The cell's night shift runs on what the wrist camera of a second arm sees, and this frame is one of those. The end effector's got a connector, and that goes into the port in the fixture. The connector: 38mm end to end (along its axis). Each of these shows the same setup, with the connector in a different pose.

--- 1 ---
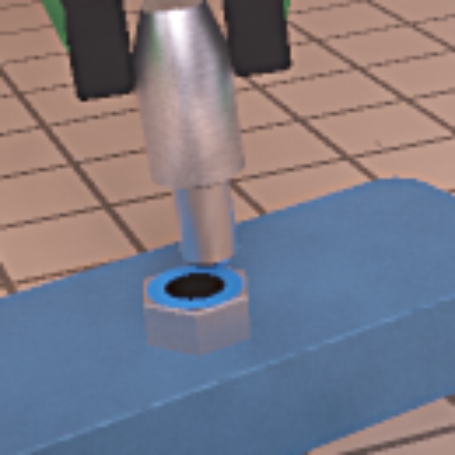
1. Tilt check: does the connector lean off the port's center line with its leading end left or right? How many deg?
4 degrees right
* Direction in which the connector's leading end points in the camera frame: [0.14, 0.88, 0.45]

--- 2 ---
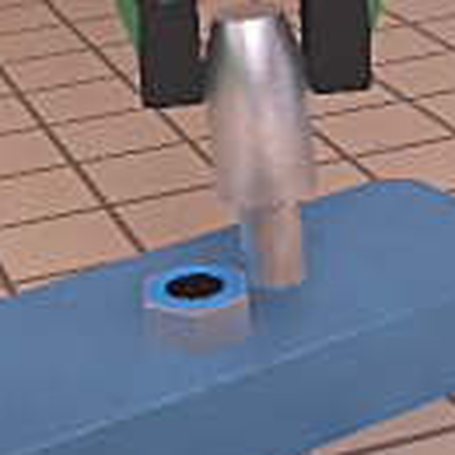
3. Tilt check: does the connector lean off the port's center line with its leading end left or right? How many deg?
3 degrees right
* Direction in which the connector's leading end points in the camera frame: [0.12, 0.89, 0.45]

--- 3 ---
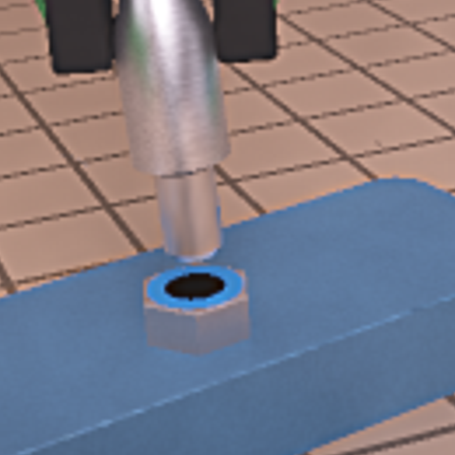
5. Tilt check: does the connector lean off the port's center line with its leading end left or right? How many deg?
3 degrees right
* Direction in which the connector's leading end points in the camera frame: [0.14, 0.91, 0.40]

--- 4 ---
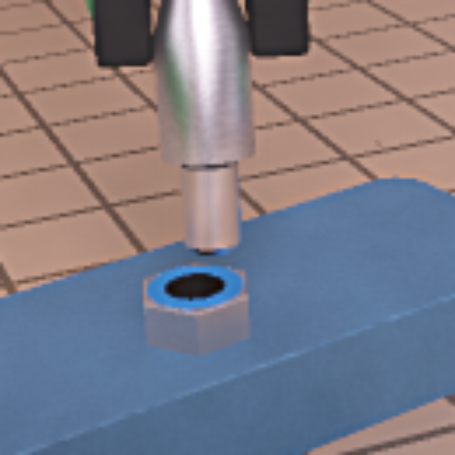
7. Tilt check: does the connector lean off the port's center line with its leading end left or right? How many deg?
1 degree left
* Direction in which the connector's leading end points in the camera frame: [0.06, 0.95, 0.32]

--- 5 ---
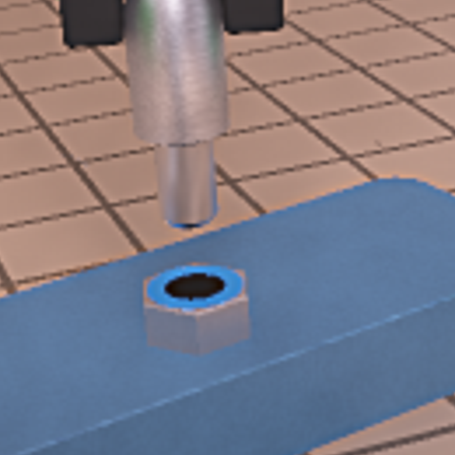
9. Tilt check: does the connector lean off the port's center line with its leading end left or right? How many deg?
0 degrees
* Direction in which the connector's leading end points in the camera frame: [0.08, 0.89, 0.45]

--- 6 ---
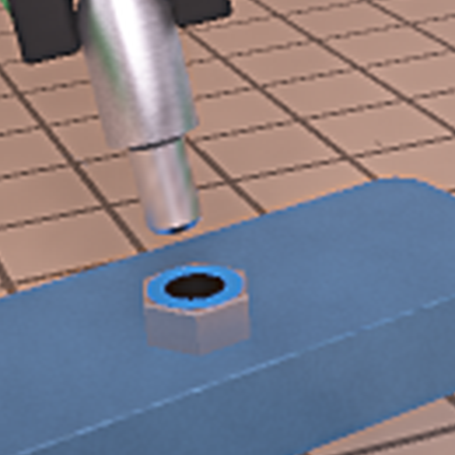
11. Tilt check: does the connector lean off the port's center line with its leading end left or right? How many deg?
9 degrees right
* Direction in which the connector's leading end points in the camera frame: [0.23, 0.93, 0.29]

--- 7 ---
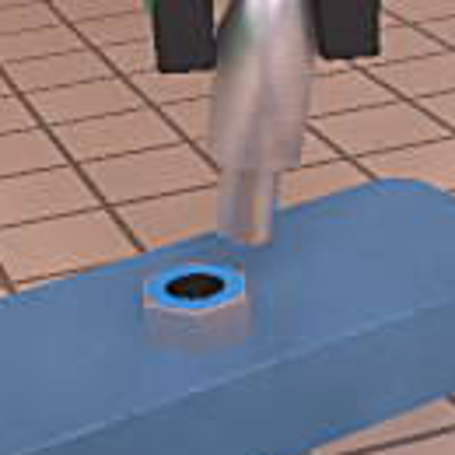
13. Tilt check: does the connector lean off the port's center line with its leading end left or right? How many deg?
9 degrees left
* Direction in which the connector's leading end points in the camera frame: [-0.09, 0.83, 0.55]

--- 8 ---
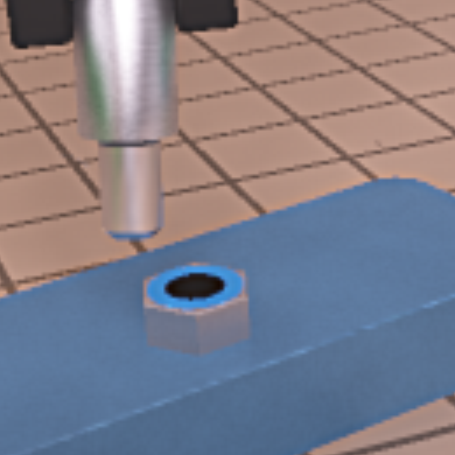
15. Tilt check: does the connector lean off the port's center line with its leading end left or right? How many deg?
3 degrees left
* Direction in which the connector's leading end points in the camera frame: [0.03, 0.96, 0.29]
